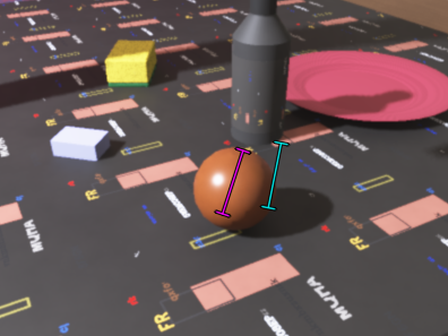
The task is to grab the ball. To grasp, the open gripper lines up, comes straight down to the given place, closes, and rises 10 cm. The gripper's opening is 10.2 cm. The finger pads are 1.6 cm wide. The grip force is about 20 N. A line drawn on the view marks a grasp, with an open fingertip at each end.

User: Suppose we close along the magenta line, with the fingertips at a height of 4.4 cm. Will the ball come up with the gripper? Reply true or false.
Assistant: true
